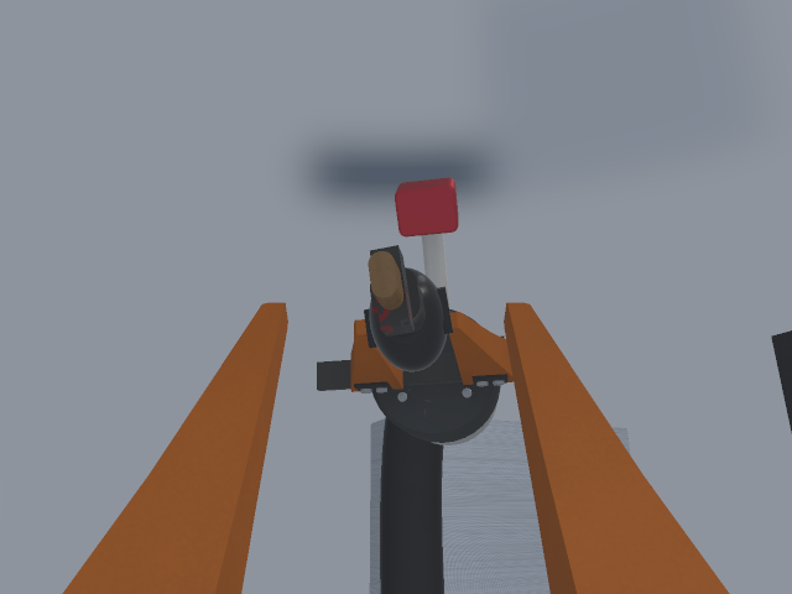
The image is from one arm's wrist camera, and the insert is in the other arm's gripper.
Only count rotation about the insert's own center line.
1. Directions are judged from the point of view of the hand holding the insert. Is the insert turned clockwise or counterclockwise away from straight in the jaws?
clockwise
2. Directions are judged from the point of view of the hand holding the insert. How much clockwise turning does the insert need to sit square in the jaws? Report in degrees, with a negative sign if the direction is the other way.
-6
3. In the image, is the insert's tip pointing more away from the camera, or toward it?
toward
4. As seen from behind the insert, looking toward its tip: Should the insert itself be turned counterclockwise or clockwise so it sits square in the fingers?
counterclockwise
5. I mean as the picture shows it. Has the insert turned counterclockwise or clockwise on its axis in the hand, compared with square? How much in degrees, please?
6° counterclockwise
